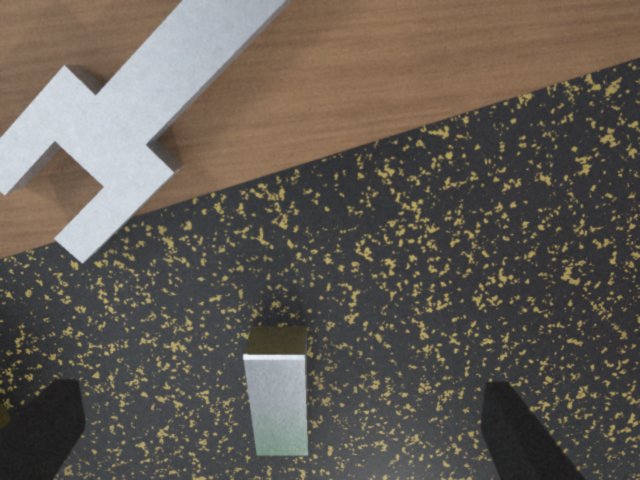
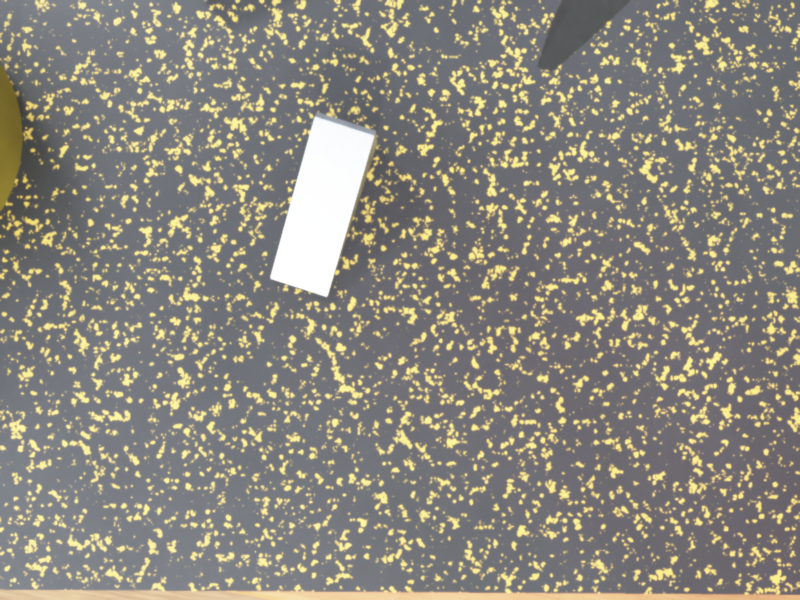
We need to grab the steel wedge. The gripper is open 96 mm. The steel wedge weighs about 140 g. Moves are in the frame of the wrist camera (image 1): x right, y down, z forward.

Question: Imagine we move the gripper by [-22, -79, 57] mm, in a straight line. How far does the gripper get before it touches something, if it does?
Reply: About 92 mm
